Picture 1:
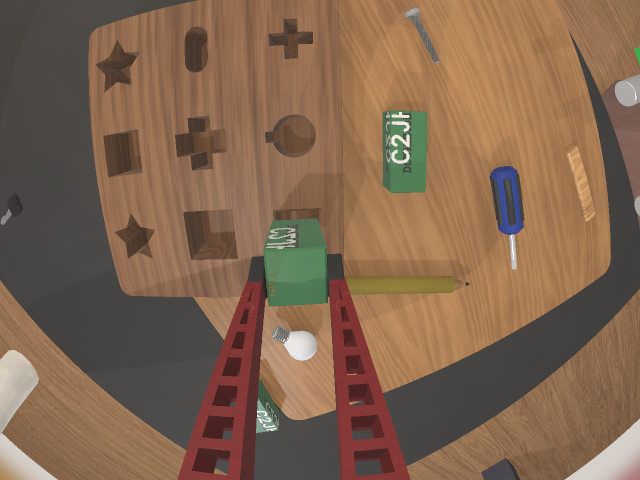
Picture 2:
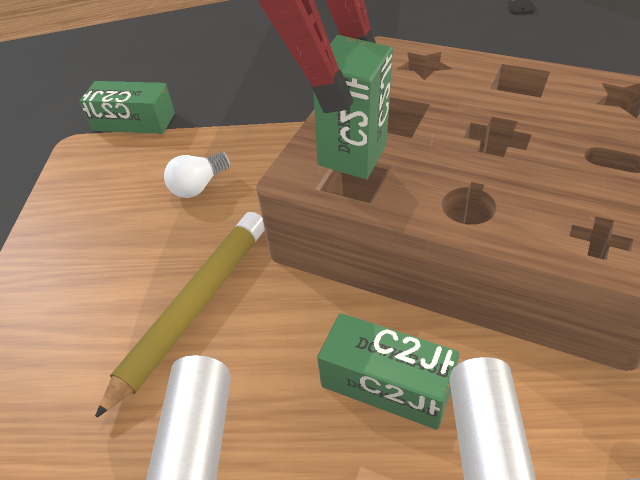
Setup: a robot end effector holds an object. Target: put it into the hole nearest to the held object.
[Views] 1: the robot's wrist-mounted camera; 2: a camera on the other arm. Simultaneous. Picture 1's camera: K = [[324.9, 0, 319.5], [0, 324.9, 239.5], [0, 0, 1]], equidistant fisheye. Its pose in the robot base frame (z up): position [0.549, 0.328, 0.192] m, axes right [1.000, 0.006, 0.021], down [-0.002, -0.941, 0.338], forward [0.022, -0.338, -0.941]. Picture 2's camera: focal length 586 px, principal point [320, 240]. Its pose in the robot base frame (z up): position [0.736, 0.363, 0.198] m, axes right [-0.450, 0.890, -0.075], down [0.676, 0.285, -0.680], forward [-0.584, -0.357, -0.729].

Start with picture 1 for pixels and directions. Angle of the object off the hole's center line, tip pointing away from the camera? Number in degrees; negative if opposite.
4
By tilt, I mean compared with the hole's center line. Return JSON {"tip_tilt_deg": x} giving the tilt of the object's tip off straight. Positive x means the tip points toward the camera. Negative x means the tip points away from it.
{"tip_tilt_deg": -4}
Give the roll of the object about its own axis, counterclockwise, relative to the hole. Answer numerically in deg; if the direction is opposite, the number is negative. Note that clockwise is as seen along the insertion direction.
0
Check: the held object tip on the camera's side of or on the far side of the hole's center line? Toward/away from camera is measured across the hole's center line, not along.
Far side
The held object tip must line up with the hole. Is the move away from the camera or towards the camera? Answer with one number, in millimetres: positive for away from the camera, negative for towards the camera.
-1.1
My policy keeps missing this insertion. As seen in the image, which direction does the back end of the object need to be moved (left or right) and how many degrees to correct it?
Left, 3 degrees
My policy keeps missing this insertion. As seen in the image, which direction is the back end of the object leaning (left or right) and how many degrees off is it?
Right, 3 degrees
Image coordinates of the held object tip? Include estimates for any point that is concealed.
[295, 240]
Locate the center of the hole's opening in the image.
[298, 232]
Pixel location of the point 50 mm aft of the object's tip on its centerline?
[296, 273]
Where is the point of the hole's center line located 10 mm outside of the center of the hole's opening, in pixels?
[297, 237]
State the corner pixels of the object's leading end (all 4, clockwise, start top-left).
[273, 221], [315, 219], [317, 259], [276, 261]
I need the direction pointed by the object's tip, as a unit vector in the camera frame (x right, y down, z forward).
[-0.08, -0.27, 0.96]
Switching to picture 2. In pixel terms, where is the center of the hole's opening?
[354, 177]
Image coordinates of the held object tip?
[352, 156]
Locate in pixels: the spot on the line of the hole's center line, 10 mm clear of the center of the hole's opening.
[353, 161]
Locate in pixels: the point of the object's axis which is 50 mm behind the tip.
[353, 67]
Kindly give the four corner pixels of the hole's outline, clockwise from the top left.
[340, 156], [388, 167], [369, 200], [319, 188]
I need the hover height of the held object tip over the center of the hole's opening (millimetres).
12.2 mm
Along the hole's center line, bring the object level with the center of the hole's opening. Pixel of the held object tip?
[353, 175]
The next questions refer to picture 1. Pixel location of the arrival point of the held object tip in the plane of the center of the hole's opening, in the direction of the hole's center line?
[296, 233]
